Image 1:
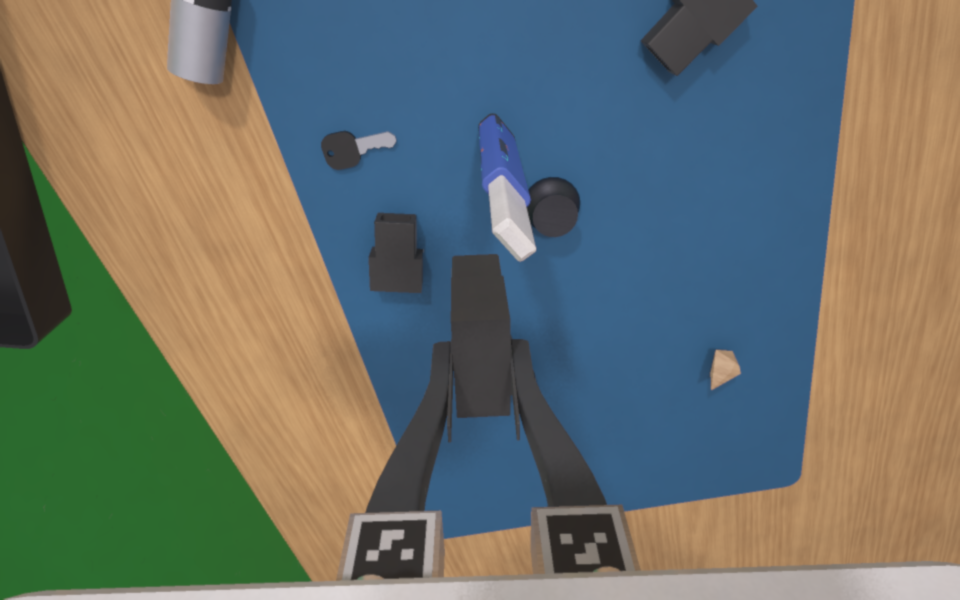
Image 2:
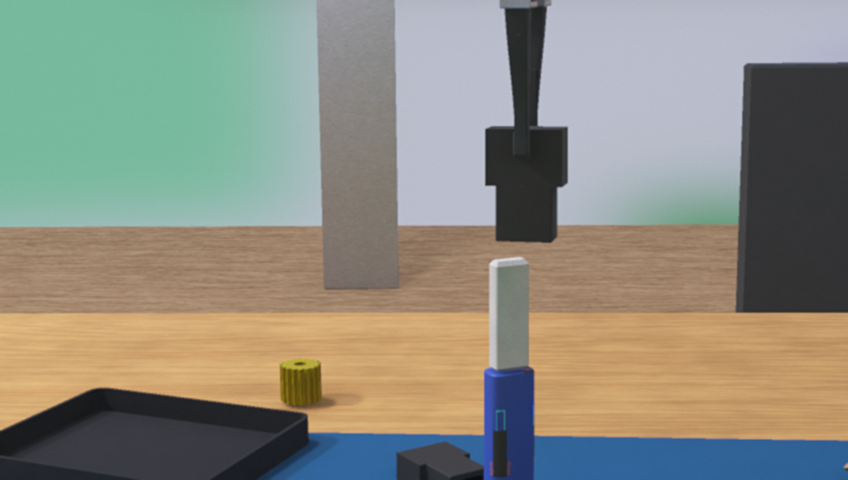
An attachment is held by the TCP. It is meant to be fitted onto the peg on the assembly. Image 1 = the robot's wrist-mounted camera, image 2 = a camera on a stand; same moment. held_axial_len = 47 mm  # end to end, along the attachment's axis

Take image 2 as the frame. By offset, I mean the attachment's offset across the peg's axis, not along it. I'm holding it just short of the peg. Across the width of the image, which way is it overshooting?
To the right.
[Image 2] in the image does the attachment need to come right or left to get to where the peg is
left
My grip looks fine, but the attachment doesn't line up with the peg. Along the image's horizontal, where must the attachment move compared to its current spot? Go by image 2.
To the left of it.
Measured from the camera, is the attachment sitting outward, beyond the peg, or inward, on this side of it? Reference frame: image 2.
Inward
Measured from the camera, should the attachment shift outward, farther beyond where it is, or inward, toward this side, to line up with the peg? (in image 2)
Outward
